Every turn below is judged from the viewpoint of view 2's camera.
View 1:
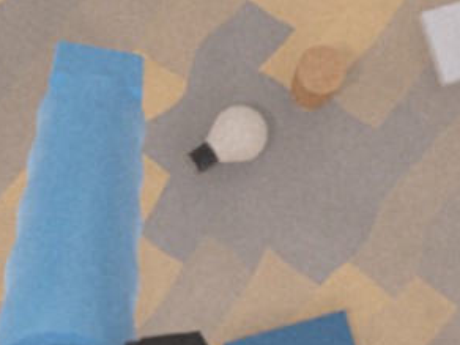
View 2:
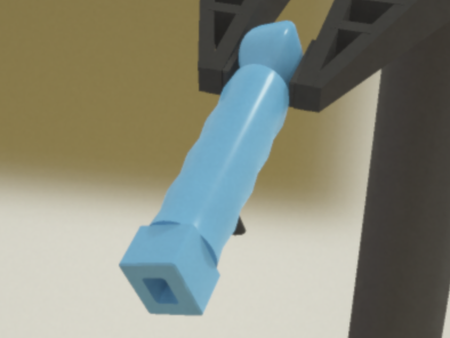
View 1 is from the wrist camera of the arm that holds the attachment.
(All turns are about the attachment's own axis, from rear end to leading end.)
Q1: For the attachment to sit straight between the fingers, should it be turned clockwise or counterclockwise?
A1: clockwise
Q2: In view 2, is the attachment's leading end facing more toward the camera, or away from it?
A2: toward
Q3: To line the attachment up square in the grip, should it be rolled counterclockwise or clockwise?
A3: clockwise
